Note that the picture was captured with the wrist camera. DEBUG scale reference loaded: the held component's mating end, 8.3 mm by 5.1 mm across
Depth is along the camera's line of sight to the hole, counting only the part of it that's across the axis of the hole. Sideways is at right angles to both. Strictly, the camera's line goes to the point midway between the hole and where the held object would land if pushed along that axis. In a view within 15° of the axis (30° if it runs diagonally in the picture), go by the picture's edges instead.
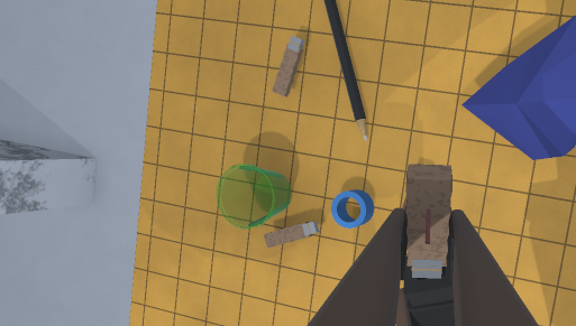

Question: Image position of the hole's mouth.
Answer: (430, 270)

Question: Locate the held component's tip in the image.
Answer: (426, 270)

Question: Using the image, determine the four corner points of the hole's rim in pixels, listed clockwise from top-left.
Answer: (417, 264), (444, 259), (445, 275), (416, 280)

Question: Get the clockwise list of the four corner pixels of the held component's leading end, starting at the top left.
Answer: (413, 263), (440, 264), (440, 278), (412, 277)

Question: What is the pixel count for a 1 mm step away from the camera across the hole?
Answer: 2.7

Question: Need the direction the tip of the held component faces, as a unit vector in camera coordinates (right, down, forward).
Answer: [-0.03, 0.65, 0.76]

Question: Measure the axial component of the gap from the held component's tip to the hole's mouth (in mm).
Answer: 3.8

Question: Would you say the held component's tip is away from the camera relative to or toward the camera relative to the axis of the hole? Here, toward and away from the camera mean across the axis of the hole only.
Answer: toward

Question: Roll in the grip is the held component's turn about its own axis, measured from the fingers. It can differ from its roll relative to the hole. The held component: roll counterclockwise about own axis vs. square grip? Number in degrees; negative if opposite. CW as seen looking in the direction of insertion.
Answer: 0

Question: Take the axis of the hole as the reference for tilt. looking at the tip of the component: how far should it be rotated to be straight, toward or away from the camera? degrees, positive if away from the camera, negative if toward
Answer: -8°

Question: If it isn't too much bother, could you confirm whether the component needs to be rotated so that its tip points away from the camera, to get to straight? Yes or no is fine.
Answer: No

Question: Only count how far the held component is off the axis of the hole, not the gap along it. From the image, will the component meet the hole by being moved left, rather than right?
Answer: No

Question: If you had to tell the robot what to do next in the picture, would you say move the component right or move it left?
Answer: I'd say move it right.

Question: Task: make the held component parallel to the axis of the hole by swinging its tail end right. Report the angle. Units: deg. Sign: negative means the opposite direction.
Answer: -17

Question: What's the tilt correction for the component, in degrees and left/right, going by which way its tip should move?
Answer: 17° right
